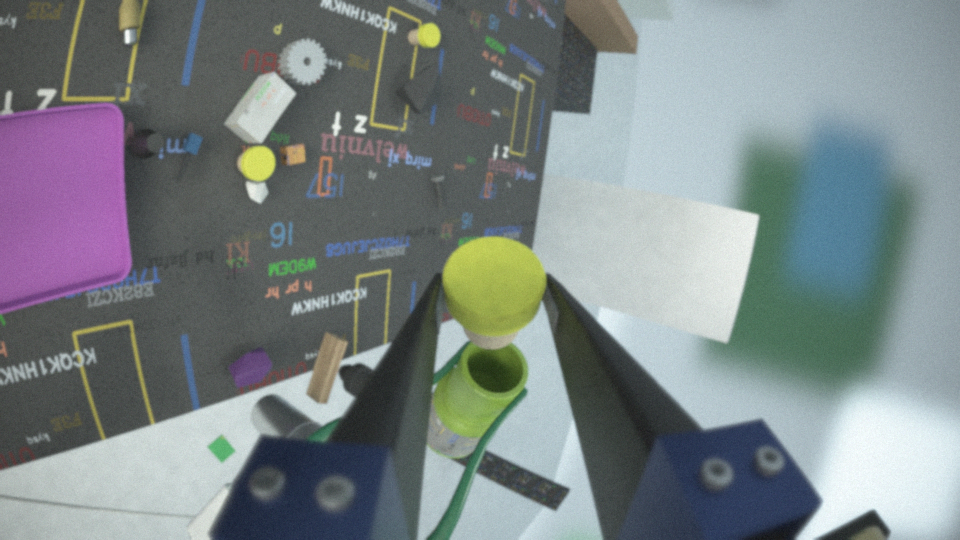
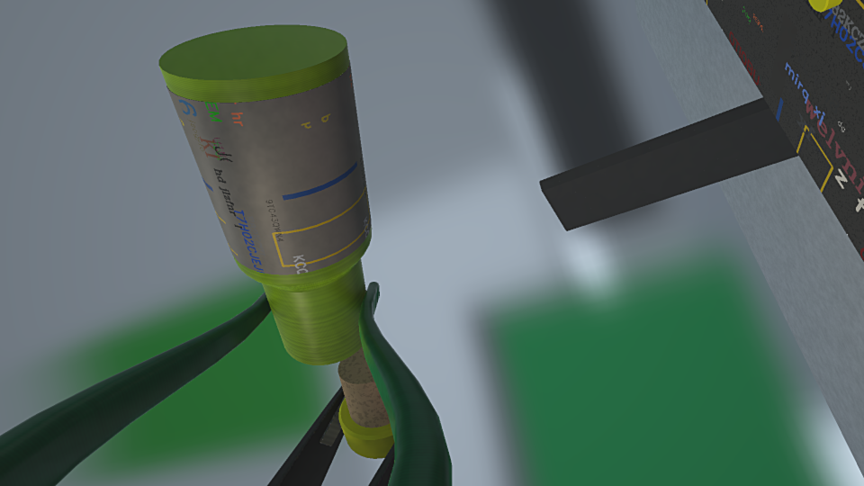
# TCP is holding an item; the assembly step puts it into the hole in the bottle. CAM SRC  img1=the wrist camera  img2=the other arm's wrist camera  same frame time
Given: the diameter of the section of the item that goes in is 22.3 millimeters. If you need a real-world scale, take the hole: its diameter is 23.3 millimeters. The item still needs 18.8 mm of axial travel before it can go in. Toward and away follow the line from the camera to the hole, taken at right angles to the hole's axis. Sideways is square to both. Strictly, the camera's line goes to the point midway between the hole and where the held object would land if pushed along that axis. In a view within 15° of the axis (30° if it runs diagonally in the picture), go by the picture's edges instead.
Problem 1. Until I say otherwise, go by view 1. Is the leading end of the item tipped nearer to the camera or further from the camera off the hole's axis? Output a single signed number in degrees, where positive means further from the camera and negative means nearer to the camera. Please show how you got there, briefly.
Leading end at x=491, y=323
30 mm back along its center line: x=494, y=276
If it were straight, that would be at x=518, y=273
The difference has a component of 12.4 px nearer to the camera
At about 2.43 px/mm, that's 12.4 / 2.43 = 5.1 mm
Its tail end leans asin(5.1 / 30) = 10° that way, so its leading end points further from the camera
Final answer: +10

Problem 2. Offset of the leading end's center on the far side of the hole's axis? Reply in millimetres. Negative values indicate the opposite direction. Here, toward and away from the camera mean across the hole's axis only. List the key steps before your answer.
View 1: leading end at x=491, y=323, hole at x=495, y=366
View 2: leading end at x=367, y=362, hole at x=327, y=329
Let g be the gap along the axis, d the offset away from view 1's camera, and s the offset to the right in view 1
s ≈ -10.0 mm
In view 1 it looks 11.9 mm out along the axis: 0.51 g + 0.86 d + 0.05 s = 11.9
In view 2 it looks 14.5 mm out along the axis: 0.67 g - 0.63 d - 0.39 s = 14.5
Solving: g = 18.9 mm, d = 3.2 mm
Final answer: +3.2

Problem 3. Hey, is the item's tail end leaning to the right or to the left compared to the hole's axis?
left
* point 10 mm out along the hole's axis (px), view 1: x=503, y=354
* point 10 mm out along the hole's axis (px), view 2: x=332, y=349
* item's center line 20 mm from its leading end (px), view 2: x=380, y=403
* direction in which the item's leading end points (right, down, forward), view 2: [-0.17, -0.88, -0.45]
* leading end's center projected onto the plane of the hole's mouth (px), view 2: x=360, y=326
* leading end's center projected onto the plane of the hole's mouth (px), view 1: x=478, y=346
